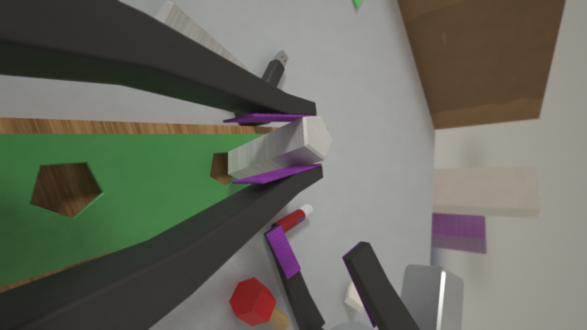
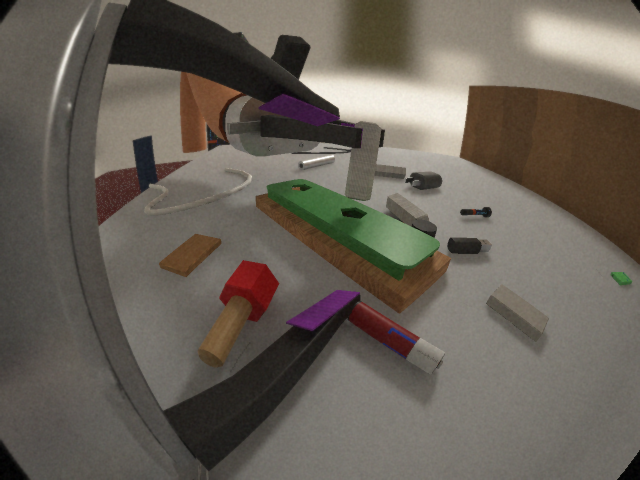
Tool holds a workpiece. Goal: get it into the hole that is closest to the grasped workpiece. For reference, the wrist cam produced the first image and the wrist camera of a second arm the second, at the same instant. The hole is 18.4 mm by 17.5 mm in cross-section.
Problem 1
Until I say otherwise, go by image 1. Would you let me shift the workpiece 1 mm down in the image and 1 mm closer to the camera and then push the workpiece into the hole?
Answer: Not yet. Swing the workpiece's back end 11° down in the image and 7° farther from the camera, pivoting on its tip. Roll it 3° clockwise, as seen from its back end. Then make that move, and guide it straight in.
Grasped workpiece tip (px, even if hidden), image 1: (240, 165)
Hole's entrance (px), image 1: (224, 168)
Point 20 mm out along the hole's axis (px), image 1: (252, 166)
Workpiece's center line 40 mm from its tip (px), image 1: (300, 142)
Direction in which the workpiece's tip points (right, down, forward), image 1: [-0.70, 0.21, 0.68]
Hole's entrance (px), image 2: (353, 212)
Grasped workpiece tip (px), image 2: (357, 198)
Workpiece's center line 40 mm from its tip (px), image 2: (366, 137)
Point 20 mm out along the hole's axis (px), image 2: (356, 184)
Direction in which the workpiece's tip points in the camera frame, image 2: [-0.13, 0.95, 0.29]
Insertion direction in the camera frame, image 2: [-0.05, 0.88, 0.48]
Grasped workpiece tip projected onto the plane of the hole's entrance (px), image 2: (355, 212)
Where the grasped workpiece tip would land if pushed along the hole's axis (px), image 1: (226, 166)
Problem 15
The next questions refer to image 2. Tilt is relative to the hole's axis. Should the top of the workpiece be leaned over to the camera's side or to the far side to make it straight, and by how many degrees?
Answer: To the camera's side, 12 degrees.
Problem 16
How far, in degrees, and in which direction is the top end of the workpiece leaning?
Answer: 3° to the right
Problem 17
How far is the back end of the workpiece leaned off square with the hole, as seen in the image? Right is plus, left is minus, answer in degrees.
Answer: 3°
